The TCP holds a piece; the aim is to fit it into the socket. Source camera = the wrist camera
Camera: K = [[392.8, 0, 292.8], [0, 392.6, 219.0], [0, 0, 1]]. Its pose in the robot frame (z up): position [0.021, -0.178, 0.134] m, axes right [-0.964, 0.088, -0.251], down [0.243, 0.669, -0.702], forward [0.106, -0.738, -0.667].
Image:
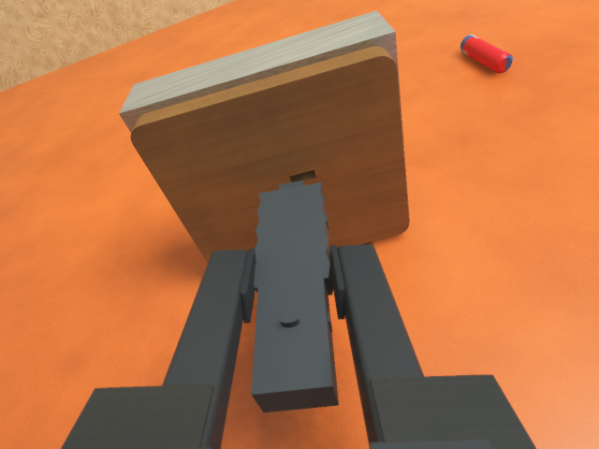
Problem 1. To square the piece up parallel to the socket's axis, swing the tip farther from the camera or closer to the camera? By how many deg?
1° farther
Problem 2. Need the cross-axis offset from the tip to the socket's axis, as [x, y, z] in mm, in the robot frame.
[-4.4, 0.0, -1.0]
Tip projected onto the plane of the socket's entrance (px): [290, 177]
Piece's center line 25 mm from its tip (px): [292, 234]
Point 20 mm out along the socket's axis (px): [309, 212]
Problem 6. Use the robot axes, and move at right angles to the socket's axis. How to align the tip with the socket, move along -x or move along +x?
-x
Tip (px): [291, 185]
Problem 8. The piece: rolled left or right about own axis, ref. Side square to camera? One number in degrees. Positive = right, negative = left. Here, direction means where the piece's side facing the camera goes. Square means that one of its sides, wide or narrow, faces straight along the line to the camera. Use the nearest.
-11
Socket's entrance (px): [302, 177]
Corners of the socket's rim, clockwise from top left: [289, 176], [314, 169], [316, 177], [291, 184]
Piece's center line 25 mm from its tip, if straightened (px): [298, 233]
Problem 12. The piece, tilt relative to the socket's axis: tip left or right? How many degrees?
4° right
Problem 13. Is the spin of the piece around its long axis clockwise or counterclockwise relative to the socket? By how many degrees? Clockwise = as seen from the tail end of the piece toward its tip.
3° clockwise
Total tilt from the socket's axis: 4°
